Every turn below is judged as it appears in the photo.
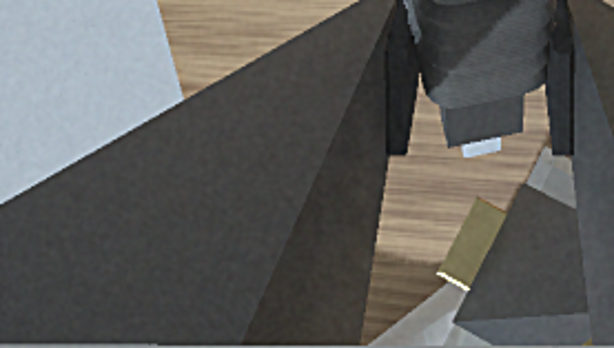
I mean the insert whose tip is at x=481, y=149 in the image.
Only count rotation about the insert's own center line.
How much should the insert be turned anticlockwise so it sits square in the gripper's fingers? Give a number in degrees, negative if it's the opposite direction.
-13
